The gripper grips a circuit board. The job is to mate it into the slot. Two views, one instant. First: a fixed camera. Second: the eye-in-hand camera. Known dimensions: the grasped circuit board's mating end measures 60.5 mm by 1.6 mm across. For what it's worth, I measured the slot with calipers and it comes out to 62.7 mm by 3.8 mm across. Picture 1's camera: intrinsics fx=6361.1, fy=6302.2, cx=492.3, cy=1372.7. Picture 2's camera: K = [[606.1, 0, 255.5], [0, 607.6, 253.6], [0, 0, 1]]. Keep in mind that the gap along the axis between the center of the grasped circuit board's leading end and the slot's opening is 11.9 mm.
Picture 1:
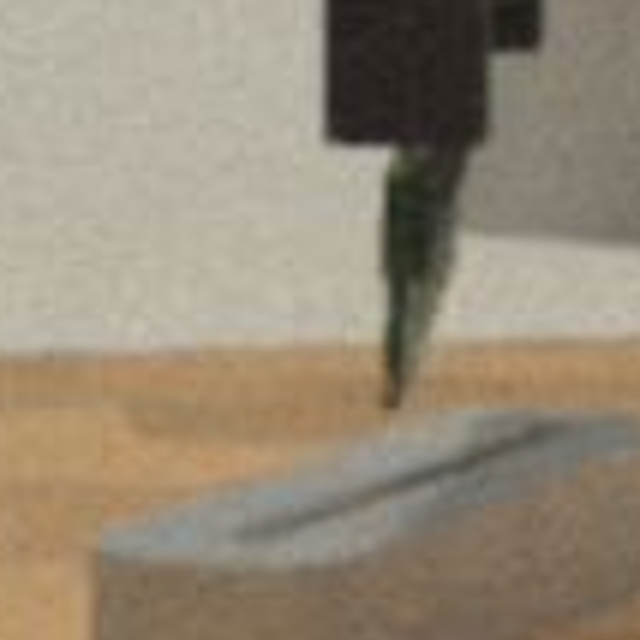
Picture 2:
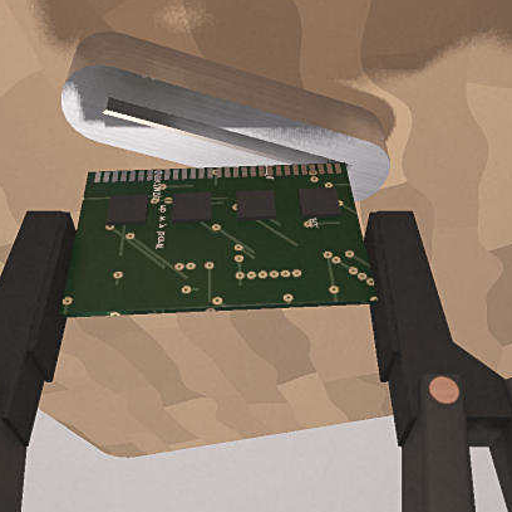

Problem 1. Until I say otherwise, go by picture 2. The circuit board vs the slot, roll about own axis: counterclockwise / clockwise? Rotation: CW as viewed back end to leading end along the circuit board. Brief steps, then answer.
Across its leading end, its midline runs from [93, 173] to [340, 164]
Matched to the slot, that would run from [92, 139] to [329, 195]
So it's rolled about 20° counterclockwise
Final answer: Counterclockwise
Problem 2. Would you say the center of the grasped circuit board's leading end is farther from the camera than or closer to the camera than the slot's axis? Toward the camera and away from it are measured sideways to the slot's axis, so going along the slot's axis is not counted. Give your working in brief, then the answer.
Picture 2: leading end at [217, 169], slot at [232, 140]
Picture 1: leading end at [420, 335], slot at [401, 480]
Let g be the gap along the axis, d the offset away from picture 2's camera, and s the offset to the right in picture 2
s ≈ -3.3 mm
In picture 2 it looks 6.9 mm out along the axis: 0.64 g + 0.77 d + 0.01 s = 6.9
In picture 1 it looks 12.3 mm out along the axis: 0.98 g + 0.03 d - 0.17 s = 12.3
Solving: g = 12.0 mm, d = -1.0 mm
Final answer: Closer
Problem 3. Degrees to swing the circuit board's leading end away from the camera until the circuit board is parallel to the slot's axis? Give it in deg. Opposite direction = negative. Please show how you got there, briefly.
If it were straight, the circuit board would be seen about 42° from end-on
It's seen about 40° from end-on
Its back end leans 42 - 40 = 2° closer to the camera, so its leading end points farther from the camera
Final answer: -2
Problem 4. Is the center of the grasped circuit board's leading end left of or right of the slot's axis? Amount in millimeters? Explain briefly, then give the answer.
Leading end at [217, 169], slot at [232, 140]
Gap along the axis ≈ 11.9 mm
Pushed straight in, it lands at [219, 136]
Its miss has a component of 13.4 px left
Scale that way ≈ 4.01 px/mm
Offset = 13.4 / 4.01 = 3.3 mm
Final answer: Left, 3.3 mm
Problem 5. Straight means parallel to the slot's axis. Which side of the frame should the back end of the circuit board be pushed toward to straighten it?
Left
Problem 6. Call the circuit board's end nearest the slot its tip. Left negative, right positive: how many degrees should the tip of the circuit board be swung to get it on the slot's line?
3°
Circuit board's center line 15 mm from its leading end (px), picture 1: [429, 160]
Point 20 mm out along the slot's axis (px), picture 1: [406, 245]
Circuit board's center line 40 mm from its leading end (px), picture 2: [220, 304]
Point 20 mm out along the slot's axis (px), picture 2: [231, 196]
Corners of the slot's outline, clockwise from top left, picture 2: [108, 98], [348, 166], [342, 176], [105, 111]
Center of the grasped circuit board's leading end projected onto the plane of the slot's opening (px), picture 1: [417, 473]
